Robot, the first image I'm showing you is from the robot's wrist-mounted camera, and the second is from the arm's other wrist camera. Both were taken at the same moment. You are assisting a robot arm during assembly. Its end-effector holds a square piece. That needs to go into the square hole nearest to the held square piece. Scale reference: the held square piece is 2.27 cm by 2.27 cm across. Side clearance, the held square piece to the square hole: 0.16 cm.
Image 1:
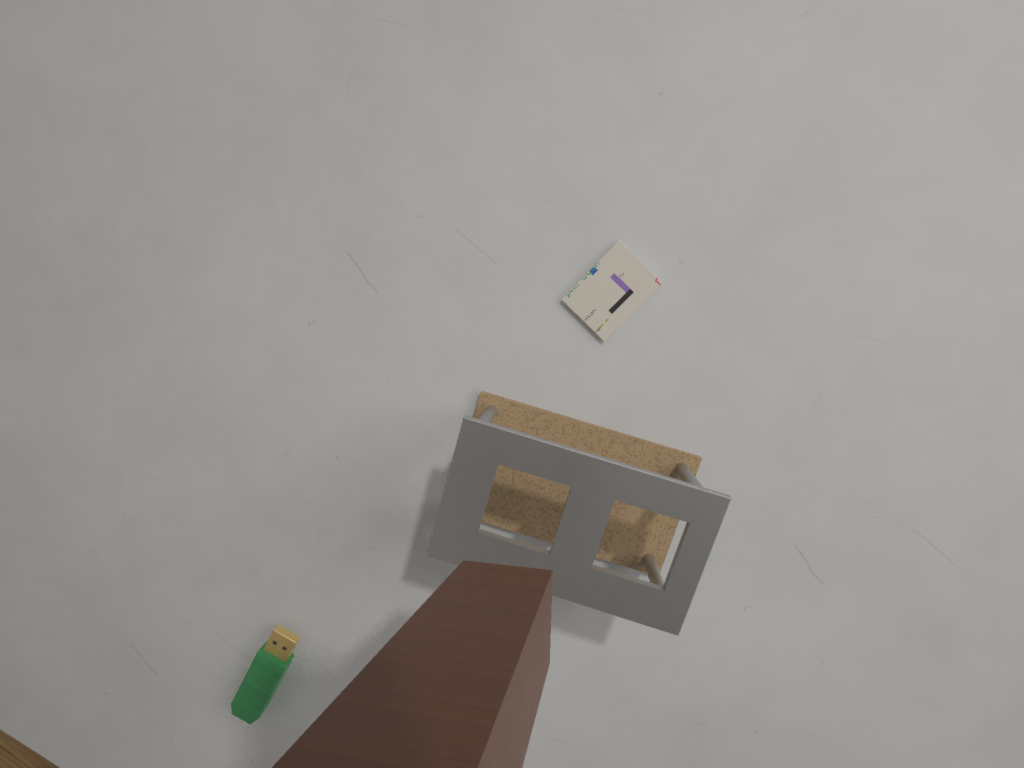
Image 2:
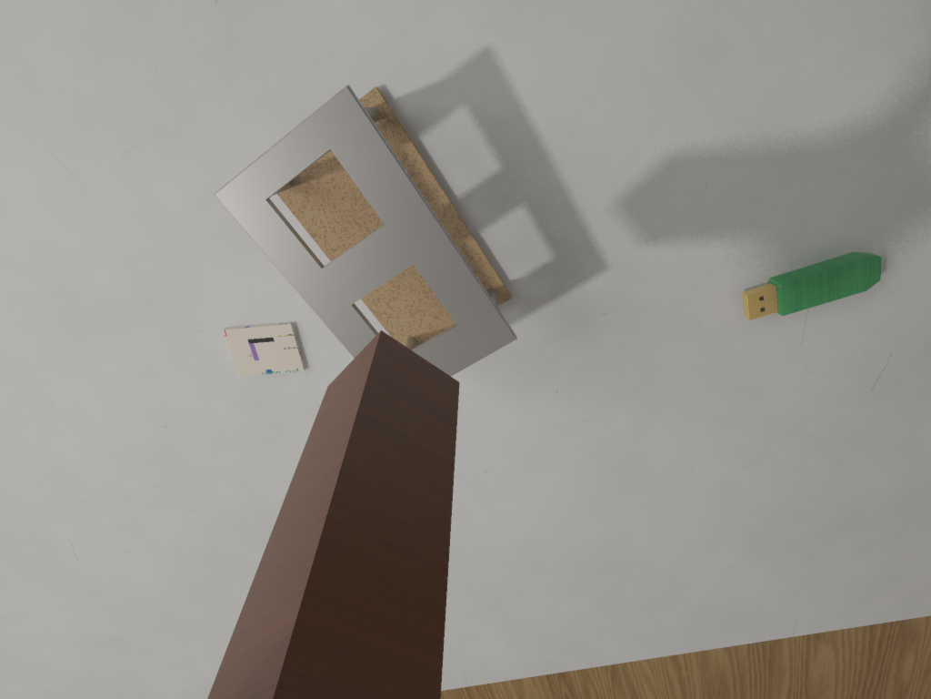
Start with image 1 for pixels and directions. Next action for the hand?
Swing the square piece's rear end 8.1 degrees right and 8.1 degrees away from the camera, pivoting on its tip. Roll it 15.4 degrees clockwise, as seen from its rear end. Move the square piece 5.3 mm towards the camera. Then guide it straight in.
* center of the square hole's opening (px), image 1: (524, 510)
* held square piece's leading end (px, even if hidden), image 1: (506, 609)
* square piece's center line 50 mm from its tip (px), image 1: (435, 744)
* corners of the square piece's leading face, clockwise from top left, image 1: (469, 563), (548, 572), (545, 655), (466, 644)
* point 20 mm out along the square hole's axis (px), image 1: (519, 536)
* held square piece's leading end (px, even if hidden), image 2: (393, 381)
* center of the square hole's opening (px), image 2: (404, 315)
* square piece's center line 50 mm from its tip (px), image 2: (346, 592)
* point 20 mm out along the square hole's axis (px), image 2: (396, 341)
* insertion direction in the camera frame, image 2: [0.01, -0.45, 0.89]
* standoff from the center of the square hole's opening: 49.7 mm
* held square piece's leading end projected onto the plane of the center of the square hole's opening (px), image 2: (415, 305)
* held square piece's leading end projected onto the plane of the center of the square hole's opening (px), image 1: (522, 524)
